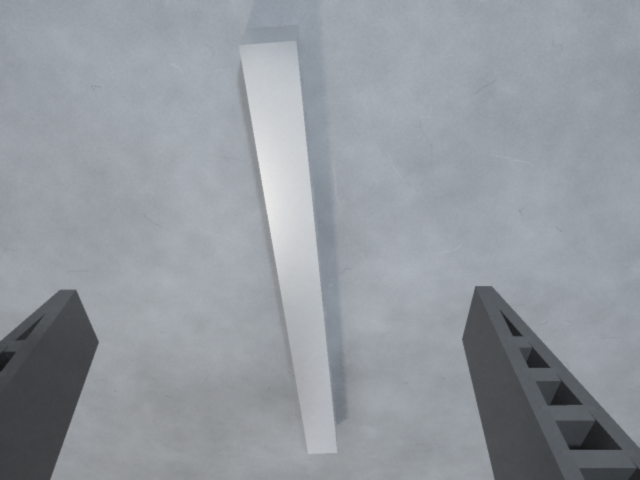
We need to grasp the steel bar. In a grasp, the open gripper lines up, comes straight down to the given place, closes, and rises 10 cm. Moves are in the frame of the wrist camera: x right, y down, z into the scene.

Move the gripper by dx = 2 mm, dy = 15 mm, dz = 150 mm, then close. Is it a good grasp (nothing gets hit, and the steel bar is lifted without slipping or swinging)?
Yes

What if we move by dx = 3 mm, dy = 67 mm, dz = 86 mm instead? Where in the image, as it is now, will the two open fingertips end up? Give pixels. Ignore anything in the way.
[197, 455] and [408, 454]

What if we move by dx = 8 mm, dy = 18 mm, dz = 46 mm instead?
[182, 351] and [448, 349]

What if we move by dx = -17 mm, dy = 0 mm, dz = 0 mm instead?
[10, 317] and [390, 313]

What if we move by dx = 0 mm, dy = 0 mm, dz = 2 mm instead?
[93, 315] and [464, 312]
